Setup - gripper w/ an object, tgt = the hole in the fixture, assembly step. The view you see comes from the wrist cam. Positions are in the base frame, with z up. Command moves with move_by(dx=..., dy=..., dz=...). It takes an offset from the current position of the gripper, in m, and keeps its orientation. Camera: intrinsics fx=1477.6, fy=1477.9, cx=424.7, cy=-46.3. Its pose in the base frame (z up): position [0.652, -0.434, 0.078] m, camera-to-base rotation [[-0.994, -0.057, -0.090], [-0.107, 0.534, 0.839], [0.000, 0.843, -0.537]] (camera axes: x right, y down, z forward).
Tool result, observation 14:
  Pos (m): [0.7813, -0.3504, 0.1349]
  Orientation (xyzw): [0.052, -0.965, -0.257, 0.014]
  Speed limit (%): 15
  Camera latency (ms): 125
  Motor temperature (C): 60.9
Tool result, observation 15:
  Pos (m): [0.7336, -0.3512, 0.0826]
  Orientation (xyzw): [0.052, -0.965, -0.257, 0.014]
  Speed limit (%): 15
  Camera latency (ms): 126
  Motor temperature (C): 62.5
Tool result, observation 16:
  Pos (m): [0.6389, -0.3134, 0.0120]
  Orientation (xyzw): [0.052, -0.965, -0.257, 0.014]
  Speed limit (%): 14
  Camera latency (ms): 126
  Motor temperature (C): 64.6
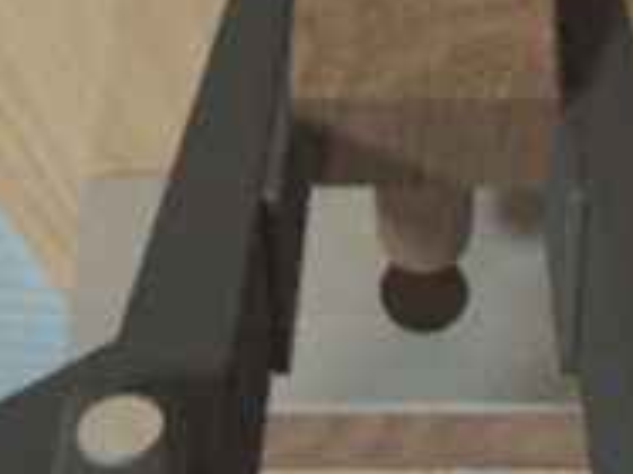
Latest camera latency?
126 ms
